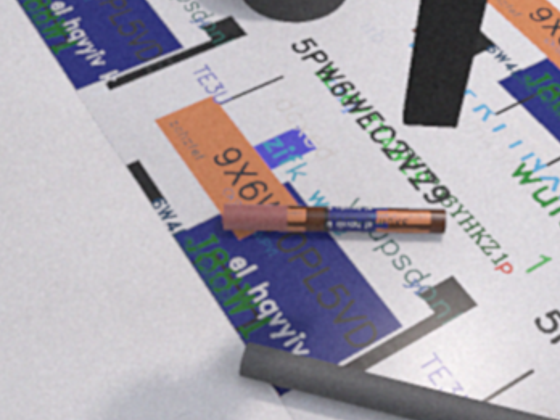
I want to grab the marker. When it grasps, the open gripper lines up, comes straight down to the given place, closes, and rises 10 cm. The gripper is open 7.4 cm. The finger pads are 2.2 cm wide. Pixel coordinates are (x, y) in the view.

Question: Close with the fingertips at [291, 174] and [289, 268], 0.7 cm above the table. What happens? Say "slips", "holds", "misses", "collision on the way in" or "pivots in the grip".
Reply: holds
